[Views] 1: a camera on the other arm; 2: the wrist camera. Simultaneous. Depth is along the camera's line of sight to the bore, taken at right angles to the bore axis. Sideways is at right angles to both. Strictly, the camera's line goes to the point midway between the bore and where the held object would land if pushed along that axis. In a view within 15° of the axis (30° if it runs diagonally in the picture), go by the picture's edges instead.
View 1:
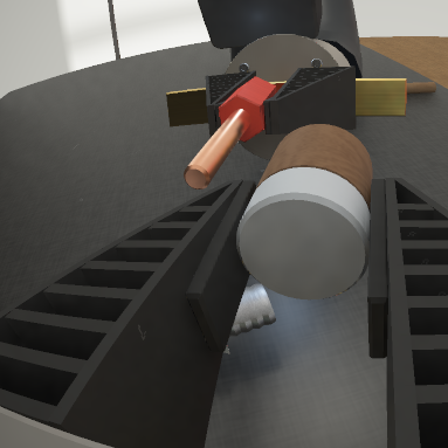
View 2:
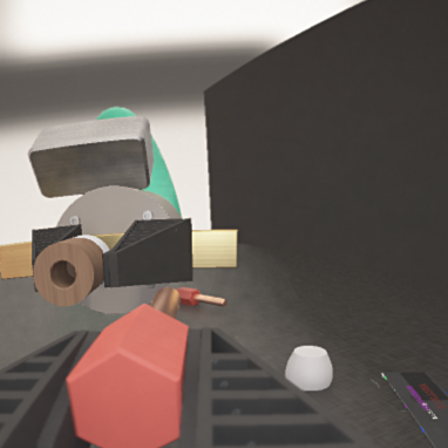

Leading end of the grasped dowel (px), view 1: [195, 178]
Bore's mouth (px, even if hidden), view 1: [321, 171]
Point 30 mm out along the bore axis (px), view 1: [335, 118]
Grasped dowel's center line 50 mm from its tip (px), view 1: [249, 108]
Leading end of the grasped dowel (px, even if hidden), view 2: [167, 299]
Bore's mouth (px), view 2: [62, 274]
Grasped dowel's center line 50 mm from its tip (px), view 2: [138, 372]
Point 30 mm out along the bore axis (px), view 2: [21, 298]
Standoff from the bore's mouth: 10.6 mm
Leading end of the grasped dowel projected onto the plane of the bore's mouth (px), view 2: [171, 290]
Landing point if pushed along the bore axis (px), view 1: [178, 202]
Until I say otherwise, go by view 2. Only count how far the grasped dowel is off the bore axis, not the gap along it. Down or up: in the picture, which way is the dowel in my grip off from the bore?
down
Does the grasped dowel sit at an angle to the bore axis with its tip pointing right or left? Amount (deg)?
0 degrees
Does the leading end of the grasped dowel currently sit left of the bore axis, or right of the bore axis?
Right
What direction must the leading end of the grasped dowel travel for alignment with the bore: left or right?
Left
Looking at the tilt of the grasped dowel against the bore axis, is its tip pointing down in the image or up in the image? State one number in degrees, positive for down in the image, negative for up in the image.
0
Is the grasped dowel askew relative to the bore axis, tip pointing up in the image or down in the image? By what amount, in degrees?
0 degrees
